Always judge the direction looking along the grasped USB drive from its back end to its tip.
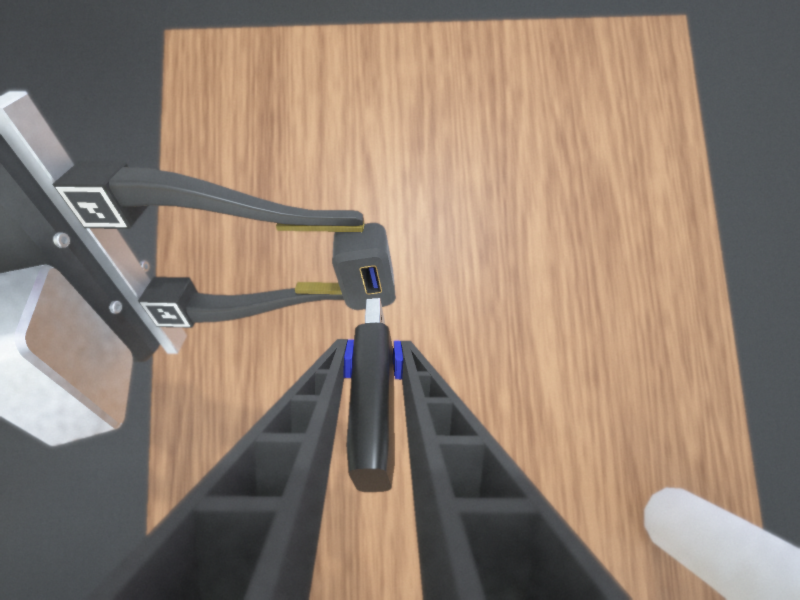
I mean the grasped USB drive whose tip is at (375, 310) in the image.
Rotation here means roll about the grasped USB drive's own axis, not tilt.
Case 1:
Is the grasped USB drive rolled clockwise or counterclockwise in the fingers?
counterclockwise
